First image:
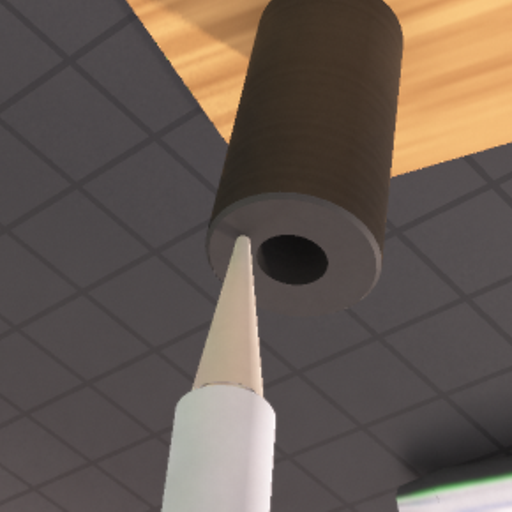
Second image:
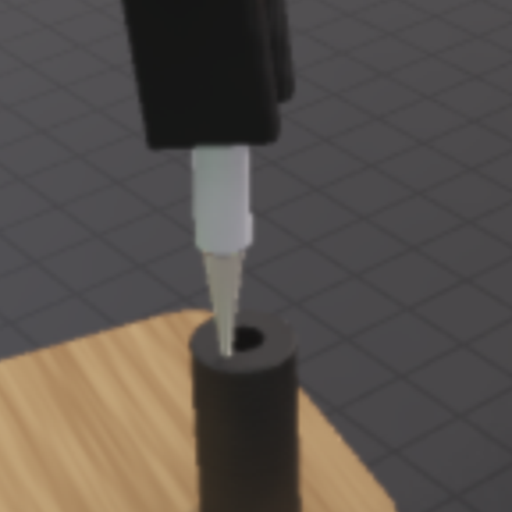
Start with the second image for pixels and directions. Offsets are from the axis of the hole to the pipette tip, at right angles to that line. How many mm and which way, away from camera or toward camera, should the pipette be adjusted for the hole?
4 mm away from the camera.

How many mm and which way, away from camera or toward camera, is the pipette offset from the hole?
4 mm toward the camera.

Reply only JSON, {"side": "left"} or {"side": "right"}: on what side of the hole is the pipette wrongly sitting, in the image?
{"side": "left"}

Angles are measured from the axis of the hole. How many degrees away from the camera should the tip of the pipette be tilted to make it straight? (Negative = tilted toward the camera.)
4.5°

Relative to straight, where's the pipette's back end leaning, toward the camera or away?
It's leaning away from the camera.
